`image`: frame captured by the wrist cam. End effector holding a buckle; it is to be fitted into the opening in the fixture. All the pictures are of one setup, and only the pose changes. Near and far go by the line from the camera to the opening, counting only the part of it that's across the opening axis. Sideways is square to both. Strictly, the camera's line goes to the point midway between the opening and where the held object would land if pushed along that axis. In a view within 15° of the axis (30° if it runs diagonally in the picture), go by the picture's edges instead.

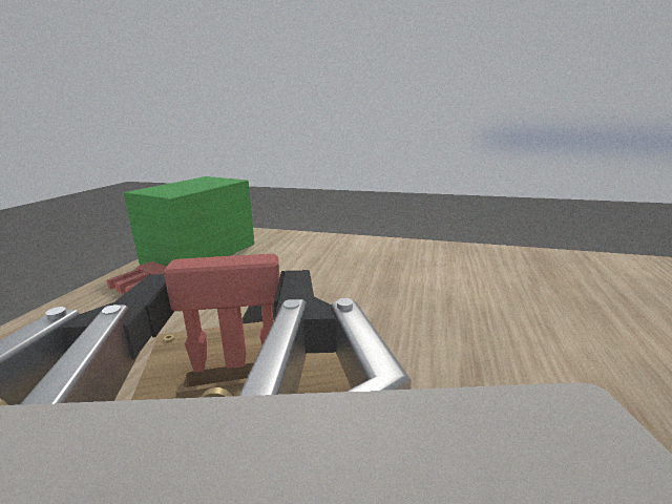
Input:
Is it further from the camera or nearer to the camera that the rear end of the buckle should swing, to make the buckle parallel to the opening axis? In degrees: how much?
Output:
0°
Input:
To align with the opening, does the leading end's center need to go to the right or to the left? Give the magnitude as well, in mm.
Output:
1.8 mm left
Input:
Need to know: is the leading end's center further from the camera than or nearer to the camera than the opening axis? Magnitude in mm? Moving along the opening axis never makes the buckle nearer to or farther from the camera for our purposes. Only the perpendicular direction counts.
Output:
3.3 mm further
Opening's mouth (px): (232, 372)
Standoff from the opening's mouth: 2.1 mm

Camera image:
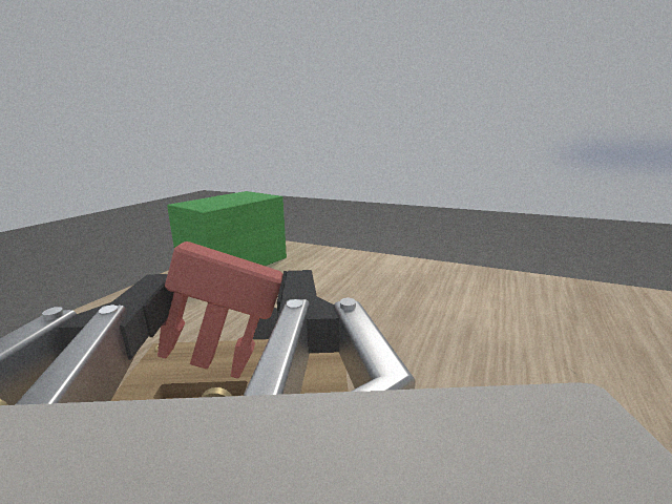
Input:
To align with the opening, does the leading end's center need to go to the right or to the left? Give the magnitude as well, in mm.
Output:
1.5 mm left
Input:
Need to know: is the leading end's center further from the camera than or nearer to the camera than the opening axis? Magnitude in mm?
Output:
1.7 mm nearer
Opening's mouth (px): (201, 389)
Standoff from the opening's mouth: 13.1 mm

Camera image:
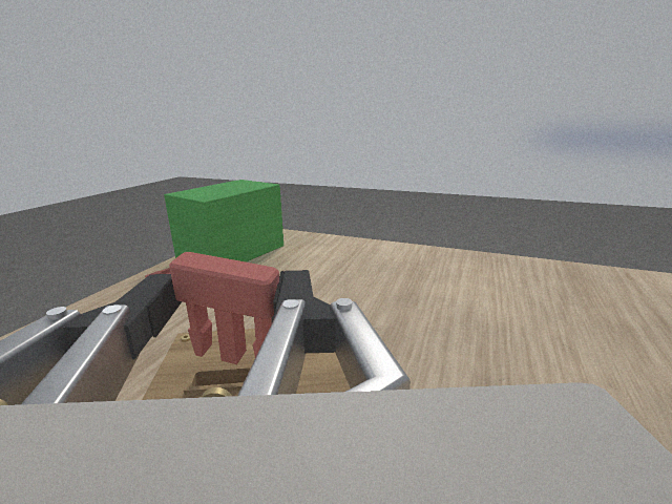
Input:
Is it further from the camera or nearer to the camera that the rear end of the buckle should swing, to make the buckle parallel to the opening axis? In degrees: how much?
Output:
8° further
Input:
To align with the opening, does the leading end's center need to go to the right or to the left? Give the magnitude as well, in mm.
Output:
0.1 mm right
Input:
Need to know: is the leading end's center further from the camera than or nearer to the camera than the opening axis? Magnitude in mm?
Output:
0.1 mm further
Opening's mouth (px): (237, 375)
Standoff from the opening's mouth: 9.2 mm

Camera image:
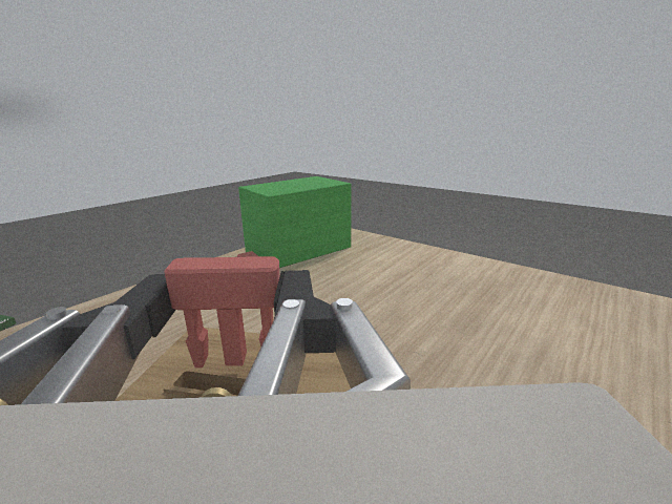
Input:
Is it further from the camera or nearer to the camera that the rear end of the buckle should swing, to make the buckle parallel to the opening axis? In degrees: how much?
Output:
3° further
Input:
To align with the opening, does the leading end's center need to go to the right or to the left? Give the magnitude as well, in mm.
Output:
7.4 mm left
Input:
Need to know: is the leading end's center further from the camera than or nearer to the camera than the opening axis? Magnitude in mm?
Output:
4.1 mm further
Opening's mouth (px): (219, 383)
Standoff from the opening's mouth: 5.8 mm

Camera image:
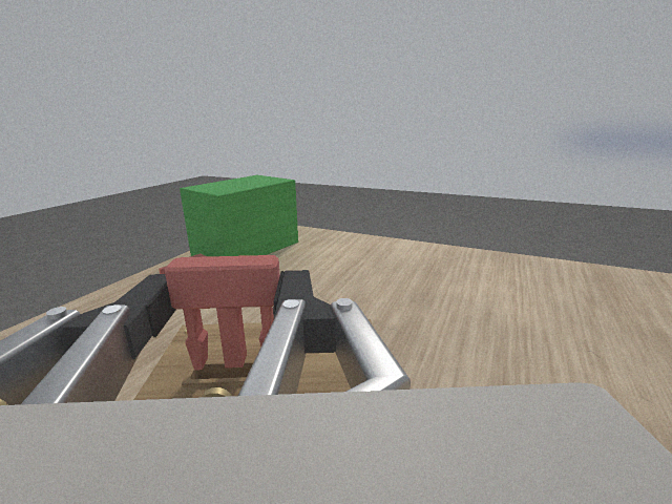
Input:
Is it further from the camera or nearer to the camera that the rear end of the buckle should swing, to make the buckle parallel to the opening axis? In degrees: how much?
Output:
0°
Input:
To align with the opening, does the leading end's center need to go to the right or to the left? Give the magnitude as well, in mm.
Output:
0.0 mm
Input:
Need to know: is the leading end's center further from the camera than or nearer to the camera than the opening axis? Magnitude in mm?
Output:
0.0 mm
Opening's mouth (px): (237, 370)
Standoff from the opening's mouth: 3.9 mm

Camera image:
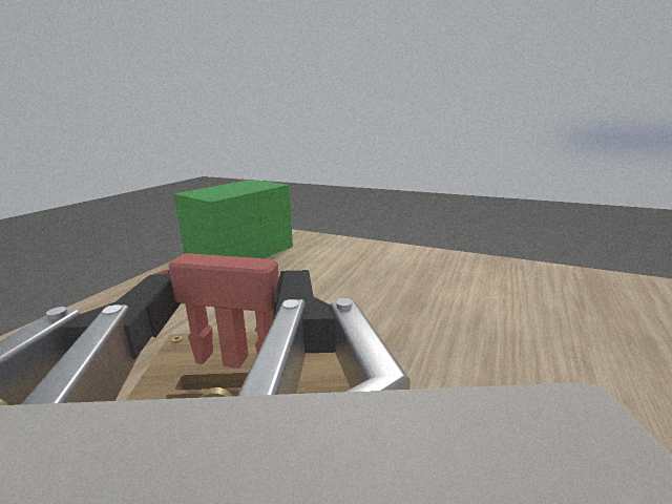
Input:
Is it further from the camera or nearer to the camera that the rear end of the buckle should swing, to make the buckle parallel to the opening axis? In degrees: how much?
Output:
0°
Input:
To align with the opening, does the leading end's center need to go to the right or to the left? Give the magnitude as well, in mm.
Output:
6.2 mm left
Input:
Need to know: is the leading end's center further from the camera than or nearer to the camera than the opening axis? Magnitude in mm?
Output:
2.5 mm nearer
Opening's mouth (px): (221, 380)
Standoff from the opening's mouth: 8.9 mm

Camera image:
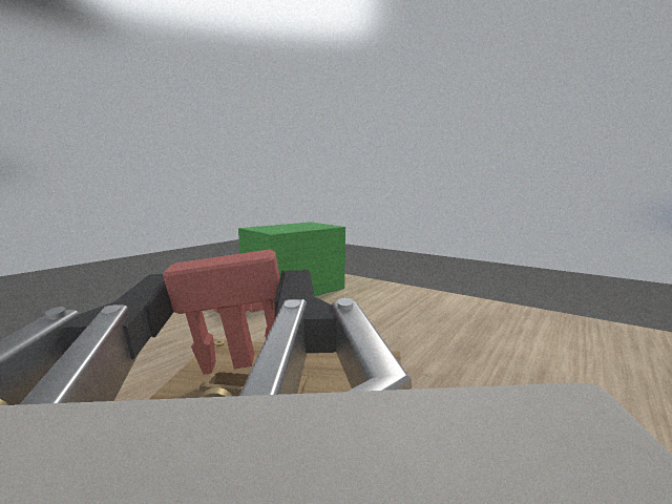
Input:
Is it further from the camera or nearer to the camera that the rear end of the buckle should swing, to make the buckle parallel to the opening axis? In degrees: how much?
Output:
6° further
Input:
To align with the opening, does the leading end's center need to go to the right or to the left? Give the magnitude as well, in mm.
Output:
3.3 mm right
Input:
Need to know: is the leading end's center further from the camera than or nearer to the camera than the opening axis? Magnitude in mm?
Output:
1.4 mm further
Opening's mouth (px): (254, 380)
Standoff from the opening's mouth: 7.4 mm

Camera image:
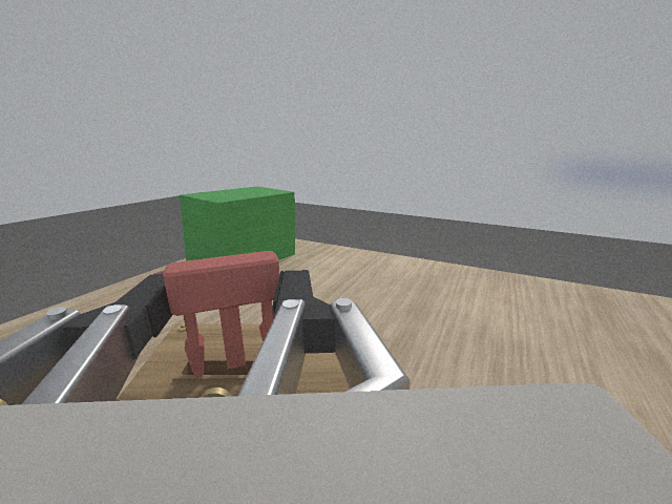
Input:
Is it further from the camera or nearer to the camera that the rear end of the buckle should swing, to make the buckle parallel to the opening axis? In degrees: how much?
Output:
3° further
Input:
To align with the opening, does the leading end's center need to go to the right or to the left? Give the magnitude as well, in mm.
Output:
2.3 mm left
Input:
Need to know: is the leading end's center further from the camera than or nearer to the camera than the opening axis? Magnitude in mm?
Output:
1.5 mm further
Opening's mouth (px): (230, 367)
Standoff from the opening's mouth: 1.1 mm
